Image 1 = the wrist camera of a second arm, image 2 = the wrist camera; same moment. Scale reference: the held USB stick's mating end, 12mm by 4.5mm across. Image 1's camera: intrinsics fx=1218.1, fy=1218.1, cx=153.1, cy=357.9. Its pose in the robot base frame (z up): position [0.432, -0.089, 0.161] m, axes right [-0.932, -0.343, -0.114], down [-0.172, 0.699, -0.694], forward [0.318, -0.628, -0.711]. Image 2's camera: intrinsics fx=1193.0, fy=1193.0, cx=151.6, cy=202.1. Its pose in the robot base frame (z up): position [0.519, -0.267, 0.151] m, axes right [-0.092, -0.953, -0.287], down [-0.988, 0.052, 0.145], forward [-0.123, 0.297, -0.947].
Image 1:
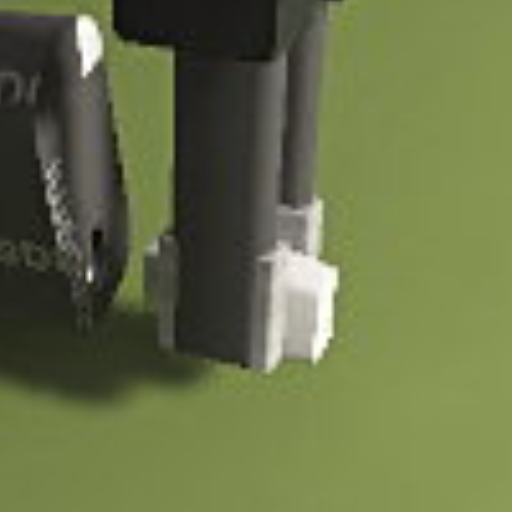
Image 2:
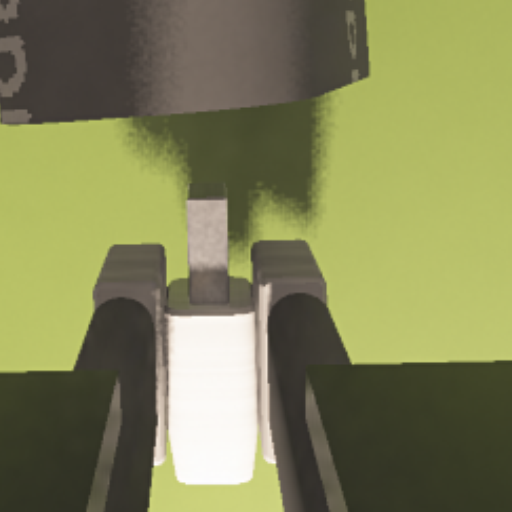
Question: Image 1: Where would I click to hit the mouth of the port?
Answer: [99, 255]
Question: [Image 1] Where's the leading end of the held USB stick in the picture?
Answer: [148, 275]
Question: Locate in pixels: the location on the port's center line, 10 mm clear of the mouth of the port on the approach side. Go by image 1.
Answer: [150, 263]
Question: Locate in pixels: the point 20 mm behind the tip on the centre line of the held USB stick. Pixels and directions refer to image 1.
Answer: [255, 299]
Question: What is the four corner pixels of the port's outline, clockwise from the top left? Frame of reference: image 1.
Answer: [99, 220], [108, 272], [99, 289], [88, 238]
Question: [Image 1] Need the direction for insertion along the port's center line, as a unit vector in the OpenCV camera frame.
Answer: [-0.93, -0.17, 0.32]
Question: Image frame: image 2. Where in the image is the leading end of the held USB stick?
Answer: [206, 189]
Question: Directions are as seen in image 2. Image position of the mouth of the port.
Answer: [234, 88]
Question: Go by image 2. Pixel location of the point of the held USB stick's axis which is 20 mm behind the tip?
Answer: [211, 359]
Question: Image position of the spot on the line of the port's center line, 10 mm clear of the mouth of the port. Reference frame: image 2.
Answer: [241, 176]
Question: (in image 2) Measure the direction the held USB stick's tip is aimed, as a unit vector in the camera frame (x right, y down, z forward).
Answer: [-0.04, -0.99, -0.16]
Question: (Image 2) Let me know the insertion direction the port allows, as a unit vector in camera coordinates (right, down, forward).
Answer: [-0.09, -0.99, -0.12]
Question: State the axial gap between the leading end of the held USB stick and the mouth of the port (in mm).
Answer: 11 mm
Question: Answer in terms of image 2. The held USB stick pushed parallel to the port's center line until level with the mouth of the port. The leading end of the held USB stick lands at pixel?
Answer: [198, 91]
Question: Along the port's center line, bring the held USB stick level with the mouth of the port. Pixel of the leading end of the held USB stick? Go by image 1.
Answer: [89, 265]
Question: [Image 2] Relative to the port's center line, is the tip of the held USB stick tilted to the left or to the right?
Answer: right
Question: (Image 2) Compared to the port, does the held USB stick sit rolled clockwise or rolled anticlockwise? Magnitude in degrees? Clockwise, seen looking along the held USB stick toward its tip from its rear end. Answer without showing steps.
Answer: clockwise, 14°
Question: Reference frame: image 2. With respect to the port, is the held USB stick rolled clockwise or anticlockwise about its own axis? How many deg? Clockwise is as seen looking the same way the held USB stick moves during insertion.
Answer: clockwise, 14°
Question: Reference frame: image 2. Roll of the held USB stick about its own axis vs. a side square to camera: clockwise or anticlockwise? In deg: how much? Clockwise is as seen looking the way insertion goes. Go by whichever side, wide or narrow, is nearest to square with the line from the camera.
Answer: 0°
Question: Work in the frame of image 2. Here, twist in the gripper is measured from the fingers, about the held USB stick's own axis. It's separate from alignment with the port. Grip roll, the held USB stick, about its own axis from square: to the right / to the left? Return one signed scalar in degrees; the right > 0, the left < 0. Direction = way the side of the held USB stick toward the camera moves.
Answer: 0
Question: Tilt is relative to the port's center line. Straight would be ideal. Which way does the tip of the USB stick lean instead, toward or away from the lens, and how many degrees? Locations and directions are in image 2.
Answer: Toward the lens, 2°
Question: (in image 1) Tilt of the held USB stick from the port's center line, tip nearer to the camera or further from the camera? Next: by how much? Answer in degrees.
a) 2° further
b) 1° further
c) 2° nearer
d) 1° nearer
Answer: a
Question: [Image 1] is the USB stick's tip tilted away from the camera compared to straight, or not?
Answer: yes
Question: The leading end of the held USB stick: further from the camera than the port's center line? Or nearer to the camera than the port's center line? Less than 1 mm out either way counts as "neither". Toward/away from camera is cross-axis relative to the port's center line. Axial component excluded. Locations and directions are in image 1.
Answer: nearer
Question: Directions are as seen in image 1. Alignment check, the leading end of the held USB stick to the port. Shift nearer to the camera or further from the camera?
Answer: further
